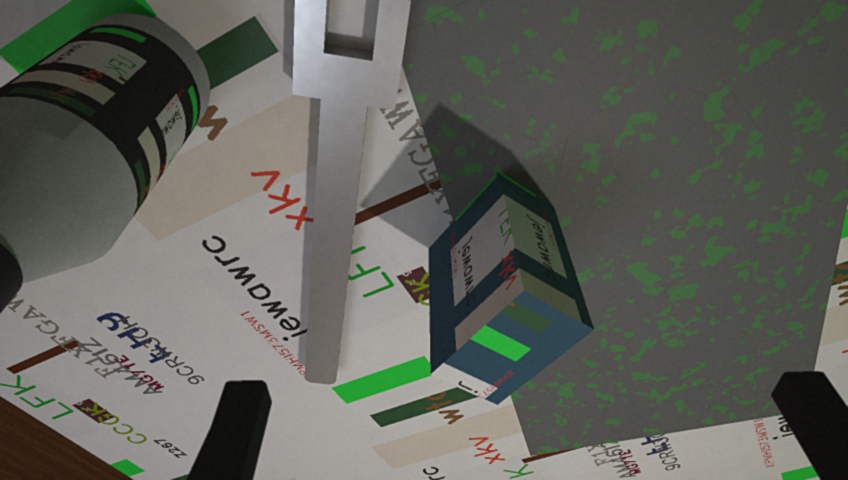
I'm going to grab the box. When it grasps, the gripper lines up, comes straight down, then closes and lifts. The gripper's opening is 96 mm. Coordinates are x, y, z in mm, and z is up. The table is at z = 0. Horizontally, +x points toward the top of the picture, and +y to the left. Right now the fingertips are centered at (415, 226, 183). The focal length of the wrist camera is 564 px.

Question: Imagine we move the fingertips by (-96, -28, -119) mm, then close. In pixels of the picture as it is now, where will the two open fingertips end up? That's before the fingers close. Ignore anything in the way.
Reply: (420, 306) and (628, 303)

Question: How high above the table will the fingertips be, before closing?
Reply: 64 mm

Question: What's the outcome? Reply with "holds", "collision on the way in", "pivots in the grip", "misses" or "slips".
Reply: holds
